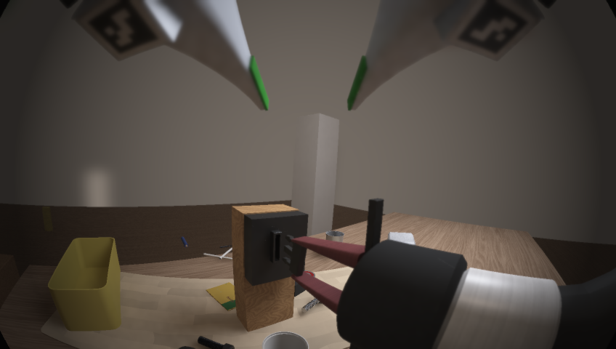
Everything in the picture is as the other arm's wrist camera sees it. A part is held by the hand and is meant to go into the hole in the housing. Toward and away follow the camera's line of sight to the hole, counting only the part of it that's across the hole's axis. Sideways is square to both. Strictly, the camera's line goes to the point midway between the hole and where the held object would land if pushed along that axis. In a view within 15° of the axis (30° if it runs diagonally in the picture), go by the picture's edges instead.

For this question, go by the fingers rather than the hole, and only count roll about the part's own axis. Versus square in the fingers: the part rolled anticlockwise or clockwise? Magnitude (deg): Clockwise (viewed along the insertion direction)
Clockwise, 6 degrees

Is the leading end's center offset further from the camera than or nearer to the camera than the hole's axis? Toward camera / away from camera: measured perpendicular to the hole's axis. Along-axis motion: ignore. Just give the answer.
Nearer

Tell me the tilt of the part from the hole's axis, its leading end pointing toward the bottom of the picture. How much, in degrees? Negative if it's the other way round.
-4

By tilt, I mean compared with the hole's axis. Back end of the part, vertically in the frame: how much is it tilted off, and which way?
4°, down

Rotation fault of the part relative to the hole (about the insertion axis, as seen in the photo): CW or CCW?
CW

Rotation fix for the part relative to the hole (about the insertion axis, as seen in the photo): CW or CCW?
CCW

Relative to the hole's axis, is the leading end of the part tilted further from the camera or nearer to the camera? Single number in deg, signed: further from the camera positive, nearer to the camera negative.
2

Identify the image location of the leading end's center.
x=285, y=247

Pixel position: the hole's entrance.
x=277, y=247

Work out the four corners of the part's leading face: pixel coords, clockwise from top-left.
x=285, y=235, x=289, y=235, x=286, y=259, x=282, y=260

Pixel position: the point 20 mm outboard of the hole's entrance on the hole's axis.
x=287, y=254

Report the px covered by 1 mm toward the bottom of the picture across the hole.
0.9

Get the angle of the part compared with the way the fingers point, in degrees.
7 degrees

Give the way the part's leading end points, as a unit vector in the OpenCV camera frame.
[-0.56, -0.11, 0.82]

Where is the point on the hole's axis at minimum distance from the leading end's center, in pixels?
x=286, y=253

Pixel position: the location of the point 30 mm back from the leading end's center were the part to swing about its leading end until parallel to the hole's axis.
x=302, y=258

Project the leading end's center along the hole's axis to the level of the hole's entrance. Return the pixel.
x=277, y=242
